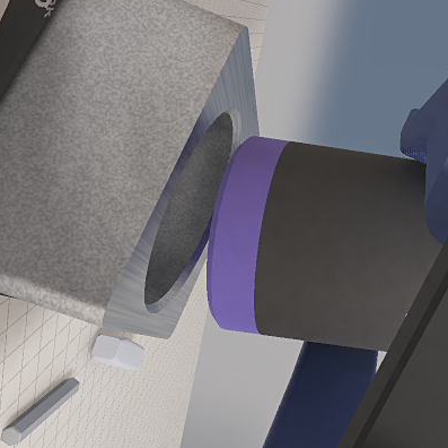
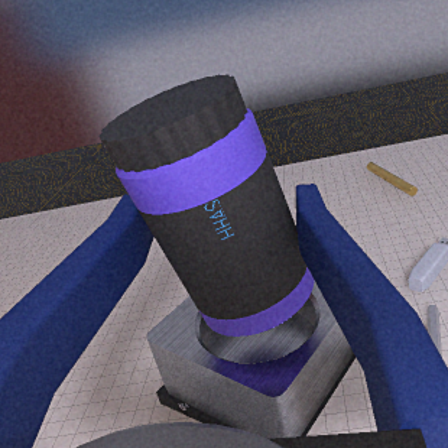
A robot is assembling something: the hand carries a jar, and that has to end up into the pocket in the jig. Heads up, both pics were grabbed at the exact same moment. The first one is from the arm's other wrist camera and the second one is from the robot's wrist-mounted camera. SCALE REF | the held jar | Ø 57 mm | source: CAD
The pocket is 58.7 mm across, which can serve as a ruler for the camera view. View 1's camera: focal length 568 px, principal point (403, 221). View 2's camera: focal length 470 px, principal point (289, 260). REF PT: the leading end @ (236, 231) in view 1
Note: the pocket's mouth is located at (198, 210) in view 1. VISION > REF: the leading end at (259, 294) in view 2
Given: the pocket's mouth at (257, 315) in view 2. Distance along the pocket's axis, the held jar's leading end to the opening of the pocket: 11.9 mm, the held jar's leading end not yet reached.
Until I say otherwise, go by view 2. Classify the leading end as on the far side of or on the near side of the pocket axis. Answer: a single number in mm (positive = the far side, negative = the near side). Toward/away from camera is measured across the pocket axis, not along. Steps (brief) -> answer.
View 2: leading end at (259, 294), pocket at (257, 315)
View 1: leading end at (236, 231), pocket at (198, 210)
Let g be the gap along the axis, d the offset away from view 2's camera, and s the offset to the right in view 2
s ≈ 2.7 mm
In view 2 it looks 9.5 mm out along the axis: 0.75 g + 0.66 d - 0.01 s = 9.5
In view 1 it looks 12.1 mm out along the axis: 0.98 g + 0.19 d + 0.11 s = 12.1
Solving: g = 11.9 mm, d = 1.0 mm
=> 1.0
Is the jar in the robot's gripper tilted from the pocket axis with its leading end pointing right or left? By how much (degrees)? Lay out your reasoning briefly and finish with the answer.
Leading end at (259, 294)
50 mm back along its center line: (218, 209)
If it were straight, that would be at (244, 204)
The difference has a component of 27.0 px left
At about 2.37 px/mm, that's 27.0 / 2.37 = 11.4 mm
Its back end leans asin(11.4 / 50) = 13° that way, so its leading end points right
=> right, 13 degrees
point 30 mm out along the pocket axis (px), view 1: (296, 246)
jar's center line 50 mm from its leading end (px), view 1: (403, 255)
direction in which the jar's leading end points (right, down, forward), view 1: [-0.99, -0.14, -0.04]
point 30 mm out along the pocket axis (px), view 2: (248, 267)
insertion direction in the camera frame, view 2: [0.09, 0.81, 0.58]
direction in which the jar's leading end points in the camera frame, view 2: [0.32, 0.77, 0.56]
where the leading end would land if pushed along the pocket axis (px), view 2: (262, 313)
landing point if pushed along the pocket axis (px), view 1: (197, 216)
